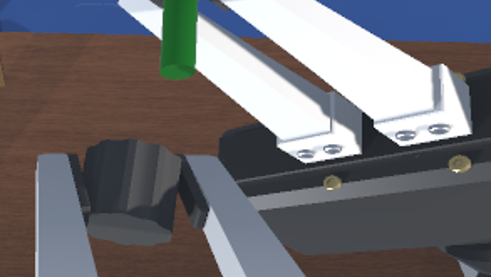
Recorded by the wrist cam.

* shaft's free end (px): (177, 72)
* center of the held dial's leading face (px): (132, 159)
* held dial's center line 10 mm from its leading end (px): (126, 200)
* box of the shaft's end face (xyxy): [159, 64, 195, 79]
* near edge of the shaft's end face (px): (178, 64)
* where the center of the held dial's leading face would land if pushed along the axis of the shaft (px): (138, 72)
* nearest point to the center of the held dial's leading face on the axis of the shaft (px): (173, 160)

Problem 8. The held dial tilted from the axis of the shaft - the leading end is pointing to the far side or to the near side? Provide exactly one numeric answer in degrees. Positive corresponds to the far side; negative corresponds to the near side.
+4.3

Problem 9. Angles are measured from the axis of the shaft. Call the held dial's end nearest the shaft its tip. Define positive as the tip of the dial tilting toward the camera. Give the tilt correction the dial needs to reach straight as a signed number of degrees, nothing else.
4.3

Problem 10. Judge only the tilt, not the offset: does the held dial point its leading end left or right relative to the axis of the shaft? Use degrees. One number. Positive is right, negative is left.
+4.2

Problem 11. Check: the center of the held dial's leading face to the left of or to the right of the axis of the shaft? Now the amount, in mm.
8.4 mm left

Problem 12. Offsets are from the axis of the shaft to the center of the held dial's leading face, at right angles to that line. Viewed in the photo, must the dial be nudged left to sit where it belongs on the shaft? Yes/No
No
